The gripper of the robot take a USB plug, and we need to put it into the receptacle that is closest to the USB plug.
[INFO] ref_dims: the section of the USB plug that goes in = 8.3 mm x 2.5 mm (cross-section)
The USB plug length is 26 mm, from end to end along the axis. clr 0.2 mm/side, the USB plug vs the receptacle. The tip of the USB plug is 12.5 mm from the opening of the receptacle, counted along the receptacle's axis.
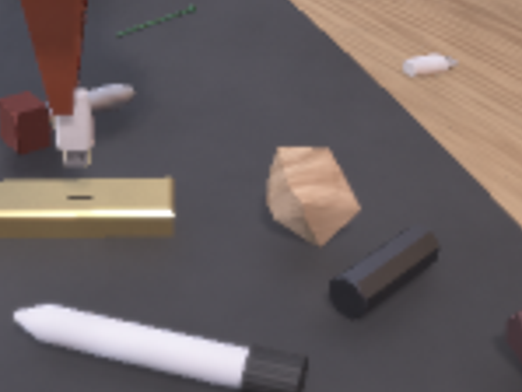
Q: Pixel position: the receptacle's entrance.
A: (80, 197)
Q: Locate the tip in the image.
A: (77, 164)
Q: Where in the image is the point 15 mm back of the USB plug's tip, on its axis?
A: (73, 123)
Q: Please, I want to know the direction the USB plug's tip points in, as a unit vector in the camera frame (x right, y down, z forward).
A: [0.09, 0.79, 0.61]
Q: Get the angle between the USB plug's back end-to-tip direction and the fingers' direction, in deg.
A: 6°
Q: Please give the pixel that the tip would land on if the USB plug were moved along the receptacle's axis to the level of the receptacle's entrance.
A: (79, 198)
